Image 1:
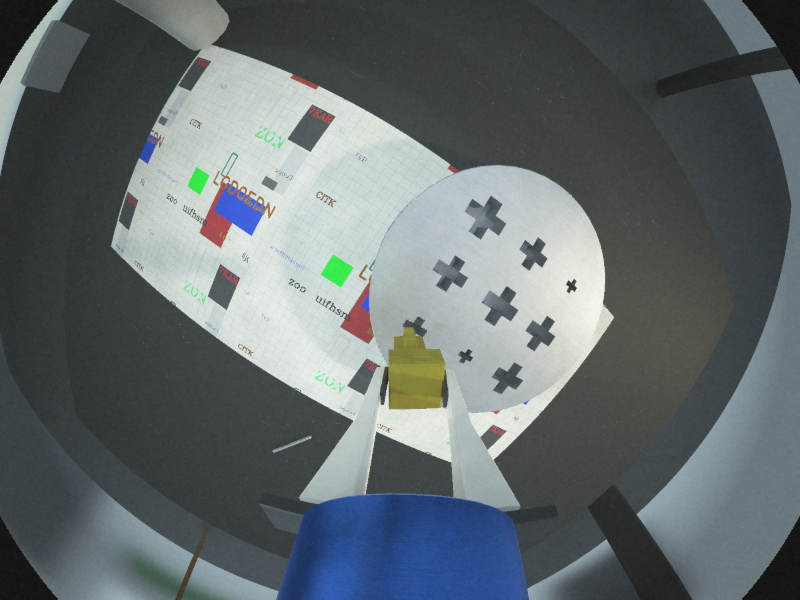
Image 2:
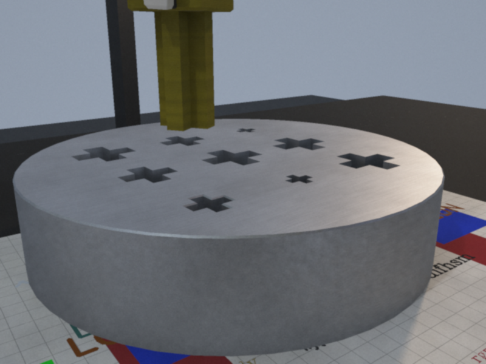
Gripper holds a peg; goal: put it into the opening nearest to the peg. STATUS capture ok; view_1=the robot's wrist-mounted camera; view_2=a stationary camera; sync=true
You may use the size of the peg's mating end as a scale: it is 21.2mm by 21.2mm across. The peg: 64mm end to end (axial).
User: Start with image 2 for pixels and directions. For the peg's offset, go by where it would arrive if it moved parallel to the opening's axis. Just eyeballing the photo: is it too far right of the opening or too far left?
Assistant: It's too far left.
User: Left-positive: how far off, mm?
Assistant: 8.4 mm
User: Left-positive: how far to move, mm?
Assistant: -8.4 mm
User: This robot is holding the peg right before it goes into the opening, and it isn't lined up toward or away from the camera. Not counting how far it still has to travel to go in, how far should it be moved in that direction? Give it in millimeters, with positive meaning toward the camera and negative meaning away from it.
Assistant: -5.9 mm
